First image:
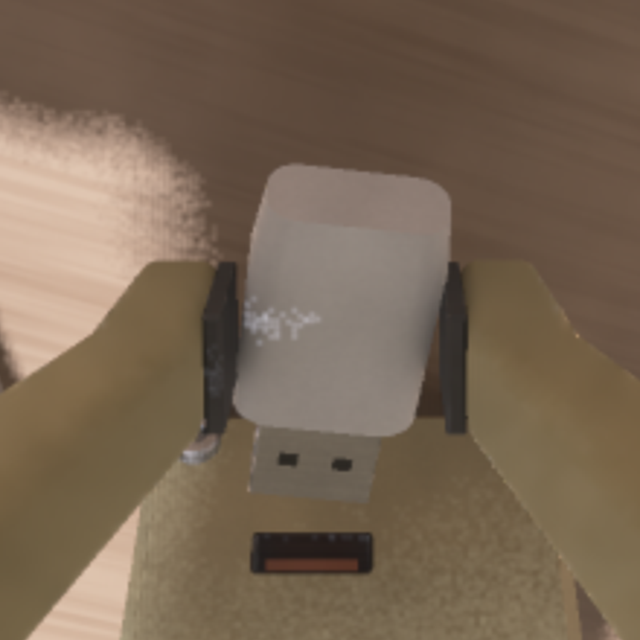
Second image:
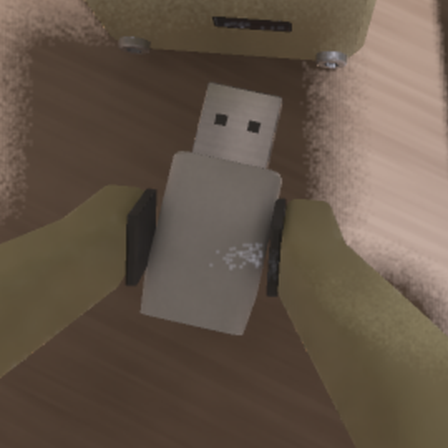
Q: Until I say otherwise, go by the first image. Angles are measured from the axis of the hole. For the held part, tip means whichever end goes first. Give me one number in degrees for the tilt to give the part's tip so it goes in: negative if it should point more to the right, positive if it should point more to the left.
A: -8°

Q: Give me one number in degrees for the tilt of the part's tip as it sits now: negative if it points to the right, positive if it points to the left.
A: +8°

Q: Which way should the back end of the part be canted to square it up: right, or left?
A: It should be canted left.
